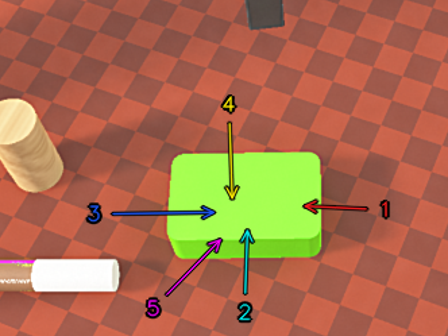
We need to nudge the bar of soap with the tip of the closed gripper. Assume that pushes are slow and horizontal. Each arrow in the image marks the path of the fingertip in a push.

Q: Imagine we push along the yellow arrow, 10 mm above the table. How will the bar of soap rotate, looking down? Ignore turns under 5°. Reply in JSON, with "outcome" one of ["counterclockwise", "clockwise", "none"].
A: {"outcome": "counterclockwise"}

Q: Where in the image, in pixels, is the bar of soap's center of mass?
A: [246, 205]

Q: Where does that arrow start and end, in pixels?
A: From [229, 123] to [232, 198]
